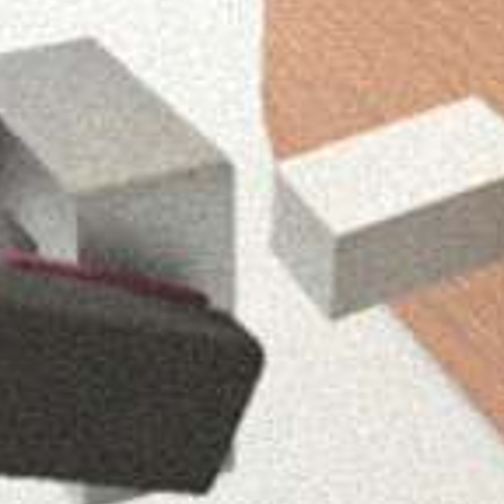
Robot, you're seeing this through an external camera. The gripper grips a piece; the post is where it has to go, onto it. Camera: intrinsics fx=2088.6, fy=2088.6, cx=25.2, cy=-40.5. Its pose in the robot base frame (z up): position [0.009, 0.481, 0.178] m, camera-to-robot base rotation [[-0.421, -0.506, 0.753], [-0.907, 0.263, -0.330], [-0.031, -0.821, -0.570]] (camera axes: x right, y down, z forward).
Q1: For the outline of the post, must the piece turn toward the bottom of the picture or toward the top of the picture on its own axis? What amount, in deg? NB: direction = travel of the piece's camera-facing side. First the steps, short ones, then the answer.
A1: Across its leading end, its midline runs from (157, 91) to (161, 390)
Matched to the post, that would run from (174, 109) to (146, 369)
So it's rolled about 13° toward the top of the picture
Answer: 13 deg down
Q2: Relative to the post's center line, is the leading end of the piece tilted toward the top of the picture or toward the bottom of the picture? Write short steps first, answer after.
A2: Leading end at (159, 245)
10 mm back along its center line: (66, 266)
If it were straight, that would be at (68, 276)
The difference has a component of 10.2 px toward the top of the picture
At about 10.41 px/mm, that's 10.2 / 10.41 = 1.0 mm
Its tail end leans asin(1.0 / 10) = 6° that way, so its leading end points toward the bottom of the picture
Answer: down
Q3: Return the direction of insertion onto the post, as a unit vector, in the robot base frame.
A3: [0.00, -1.00, 0.00]
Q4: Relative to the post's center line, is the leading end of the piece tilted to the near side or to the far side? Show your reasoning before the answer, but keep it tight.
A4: If it were straight, the piece would be seen about 70° from end-on
It's seen about 68° from end-on
Its tail end leans 70 - 68 = 2° to the near side, so its leading end points to the far side
Answer: far side
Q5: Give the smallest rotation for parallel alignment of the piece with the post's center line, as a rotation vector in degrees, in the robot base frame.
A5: [-5, 0, 3]
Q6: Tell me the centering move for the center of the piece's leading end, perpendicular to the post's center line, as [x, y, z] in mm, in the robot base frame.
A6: [-4.6, 0.0, -1.6]
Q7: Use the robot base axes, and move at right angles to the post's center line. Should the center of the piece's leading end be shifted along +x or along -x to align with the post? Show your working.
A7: Move toward the bottom of the picture ≈ 4.5 mm, along [-0.73, 0.00, -0.68]
Move to the far side ≈ -2.0 mm, along [0.68, 0.00, -0.73]
x: 4.5 × -0.73 + -2.0 × 0.68 = -4.6 mm
Answer: -x
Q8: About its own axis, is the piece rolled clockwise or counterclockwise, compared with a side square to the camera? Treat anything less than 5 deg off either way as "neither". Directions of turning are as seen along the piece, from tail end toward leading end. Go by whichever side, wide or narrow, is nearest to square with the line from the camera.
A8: clockwise
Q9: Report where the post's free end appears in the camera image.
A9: (301, 243)
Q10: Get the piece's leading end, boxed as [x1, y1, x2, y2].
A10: [88, 29, 238, 479]
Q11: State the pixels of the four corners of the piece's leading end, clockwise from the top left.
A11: (88, 29), (238, 161), (237, 479), (95, 313)
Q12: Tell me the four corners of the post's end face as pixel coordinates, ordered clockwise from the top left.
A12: (273, 164), (336, 235), (329, 323), (269, 251)
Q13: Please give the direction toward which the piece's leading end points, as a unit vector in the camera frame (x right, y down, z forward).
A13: [0.93, -0.16, 0.34]
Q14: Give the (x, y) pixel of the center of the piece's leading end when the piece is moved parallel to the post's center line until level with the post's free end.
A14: (278, 203)
